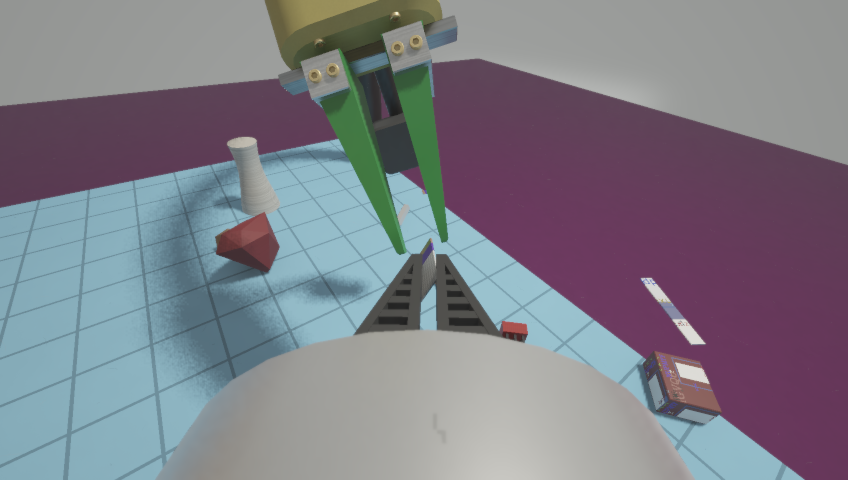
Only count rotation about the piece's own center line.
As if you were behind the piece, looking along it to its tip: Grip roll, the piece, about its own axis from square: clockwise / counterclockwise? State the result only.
clockwise
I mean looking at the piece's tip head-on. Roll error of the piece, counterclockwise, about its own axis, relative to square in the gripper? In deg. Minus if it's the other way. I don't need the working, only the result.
+30
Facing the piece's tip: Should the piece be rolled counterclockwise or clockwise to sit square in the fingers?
clockwise
